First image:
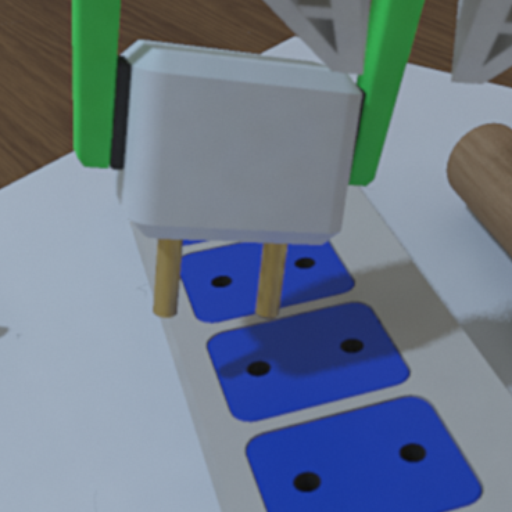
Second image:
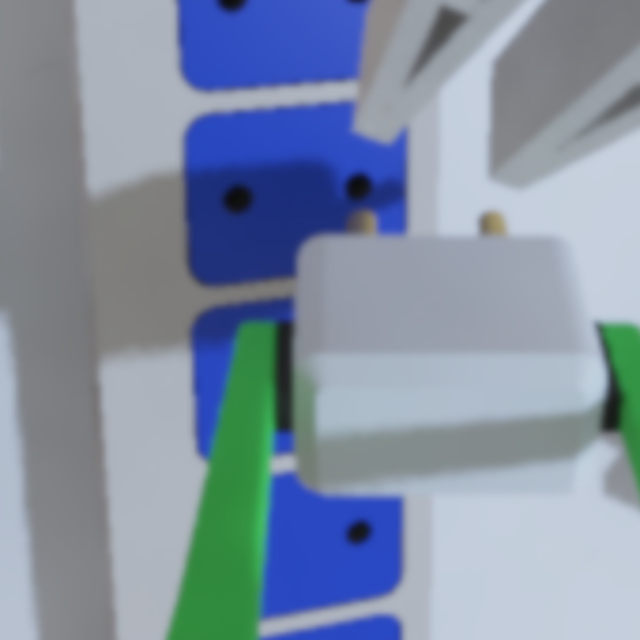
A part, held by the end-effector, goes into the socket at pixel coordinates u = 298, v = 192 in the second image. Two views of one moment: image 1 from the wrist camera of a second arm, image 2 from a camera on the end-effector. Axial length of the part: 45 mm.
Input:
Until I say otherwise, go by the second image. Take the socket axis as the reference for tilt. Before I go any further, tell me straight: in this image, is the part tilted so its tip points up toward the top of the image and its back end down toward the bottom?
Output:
Yes
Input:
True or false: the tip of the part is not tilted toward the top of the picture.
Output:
False
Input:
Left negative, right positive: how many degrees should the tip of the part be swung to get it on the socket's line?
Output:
-15.6°
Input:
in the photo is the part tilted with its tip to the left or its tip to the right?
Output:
right
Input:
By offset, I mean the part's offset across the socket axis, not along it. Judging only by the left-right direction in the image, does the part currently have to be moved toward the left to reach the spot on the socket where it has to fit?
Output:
Yes
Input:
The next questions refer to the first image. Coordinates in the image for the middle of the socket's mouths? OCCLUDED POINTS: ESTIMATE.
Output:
[305, 357]
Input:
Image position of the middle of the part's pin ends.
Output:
[216, 315]
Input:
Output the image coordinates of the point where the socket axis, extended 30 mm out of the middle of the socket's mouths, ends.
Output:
[295, 224]
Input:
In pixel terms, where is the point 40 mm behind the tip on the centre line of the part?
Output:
[239, 86]
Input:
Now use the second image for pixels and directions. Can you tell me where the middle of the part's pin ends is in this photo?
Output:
[426, 219]
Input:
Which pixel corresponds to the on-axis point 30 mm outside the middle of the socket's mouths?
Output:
[355, 270]
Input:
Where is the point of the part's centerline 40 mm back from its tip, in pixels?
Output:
[445, 414]
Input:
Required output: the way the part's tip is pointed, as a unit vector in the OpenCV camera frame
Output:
[0.00, -0.52, 0.86]
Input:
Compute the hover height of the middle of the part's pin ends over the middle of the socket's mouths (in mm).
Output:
14 mm
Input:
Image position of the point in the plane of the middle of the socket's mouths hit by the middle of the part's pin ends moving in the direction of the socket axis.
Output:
[396, 187]
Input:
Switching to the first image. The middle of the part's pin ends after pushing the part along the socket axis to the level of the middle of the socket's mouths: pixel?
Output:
[226, 373]
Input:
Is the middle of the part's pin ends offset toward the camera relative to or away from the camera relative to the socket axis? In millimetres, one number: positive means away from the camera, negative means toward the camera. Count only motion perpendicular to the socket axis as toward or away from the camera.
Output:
-2
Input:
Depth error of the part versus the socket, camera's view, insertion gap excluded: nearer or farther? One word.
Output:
nearer
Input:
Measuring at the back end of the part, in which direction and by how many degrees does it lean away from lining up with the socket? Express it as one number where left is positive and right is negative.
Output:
-12.7°
